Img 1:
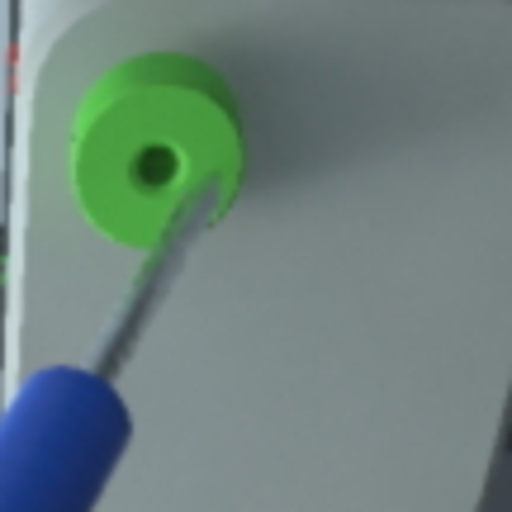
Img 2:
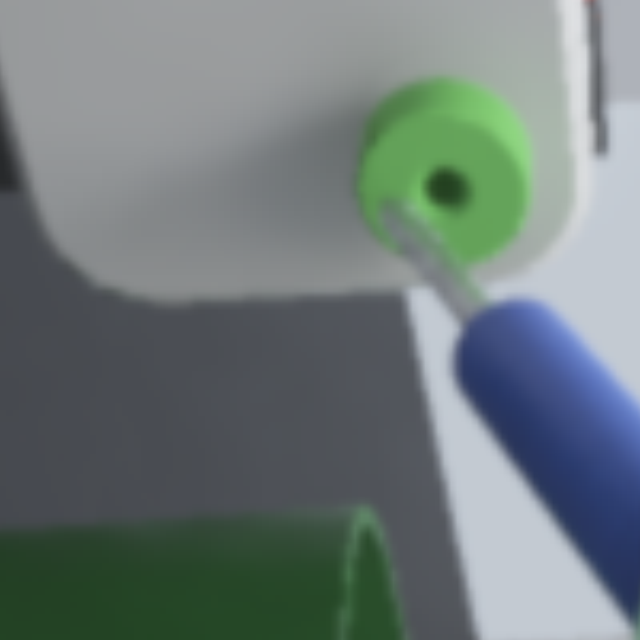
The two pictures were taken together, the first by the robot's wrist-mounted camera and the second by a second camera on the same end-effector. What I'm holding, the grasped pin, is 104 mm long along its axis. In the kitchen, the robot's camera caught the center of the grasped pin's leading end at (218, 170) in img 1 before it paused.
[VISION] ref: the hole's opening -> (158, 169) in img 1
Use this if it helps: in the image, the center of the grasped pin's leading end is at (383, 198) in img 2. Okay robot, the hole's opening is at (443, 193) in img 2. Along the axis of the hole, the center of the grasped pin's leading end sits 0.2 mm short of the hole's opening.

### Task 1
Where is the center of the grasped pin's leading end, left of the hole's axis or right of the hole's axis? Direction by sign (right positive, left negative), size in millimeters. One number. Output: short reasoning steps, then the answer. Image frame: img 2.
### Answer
Tip at (383, 198), hole at (443, 193)
Gap along the axis ≈ 0.2 mm
Pushed straight in, it lands at (383, 197)
Its miss has a component of 59.4 px left
Scale that way ≈ 10.67 px/mm
Offset = 59.4 / 10.67 = 5.6 mm
=> -5.6
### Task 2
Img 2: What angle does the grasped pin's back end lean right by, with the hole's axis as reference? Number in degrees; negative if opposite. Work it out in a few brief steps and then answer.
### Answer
Tip at (383, 198)
50 mm back along its center line: (547, 400)
If it were straight, that would be at (344, 498)
The difference has a component of 190.0 px right
At about 13.22 px/mm, that's 190.0 / 13.22 = 14.4 mm
Its back end leans asin(14.4 / 50) = 17° that way, so its tip points left
=> 17
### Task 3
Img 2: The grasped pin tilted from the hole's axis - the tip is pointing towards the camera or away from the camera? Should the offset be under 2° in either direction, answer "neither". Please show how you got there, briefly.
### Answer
Tip at (383, 198)
50 mm back along its center line: (547, 400)
If it were straight, that would be at (344, 498)
The difference has a component of 101.7 px towards the camera
At about 10.92 px/mm, that's 101.7 / 10.92 = 9.3 mm
Its back end leans asin(9.3 / 50) = 11° that way, so its tip points away from the camera
=> away
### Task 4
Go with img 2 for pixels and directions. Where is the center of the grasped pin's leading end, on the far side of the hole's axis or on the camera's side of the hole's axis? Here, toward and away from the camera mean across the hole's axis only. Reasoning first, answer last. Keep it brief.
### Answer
Img 2: tip at (383, 198), hole at (443, 193)
Img 1: tip at (218, 170), hole at (158, 169)
Let g be the gap along the axis, d the offset away from img 2's camera, and s the offset to the right in img 2
s ≈ -5.6 mm
In img 2 it looks 1.2 mm out along the axis: 0.45 g + 0.89 d + 0.03 s = 1.2
In img 1 it looks 0.9 mm out along the axis: 0.39 g - 0.85 d - 0.35 s = 0.9
Solving: g = 0.3 mm, d = 1.4 mm
=> far side
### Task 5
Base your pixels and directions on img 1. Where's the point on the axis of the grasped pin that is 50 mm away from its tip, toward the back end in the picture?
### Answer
(37, 479)
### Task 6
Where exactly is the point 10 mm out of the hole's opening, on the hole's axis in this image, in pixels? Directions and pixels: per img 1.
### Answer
(161, 213)
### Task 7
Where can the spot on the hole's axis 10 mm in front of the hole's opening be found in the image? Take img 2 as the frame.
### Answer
(439, 243)
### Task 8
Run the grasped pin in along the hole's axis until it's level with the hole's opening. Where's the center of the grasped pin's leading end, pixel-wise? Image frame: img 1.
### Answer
(218, 169)
